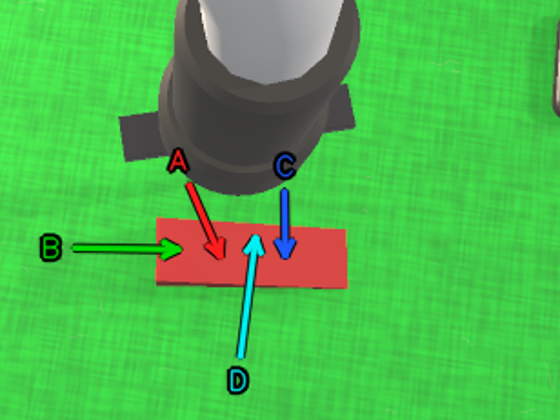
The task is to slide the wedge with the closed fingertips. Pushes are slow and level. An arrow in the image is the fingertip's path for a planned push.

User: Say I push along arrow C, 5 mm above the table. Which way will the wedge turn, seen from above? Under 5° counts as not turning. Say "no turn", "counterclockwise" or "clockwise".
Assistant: clockwise
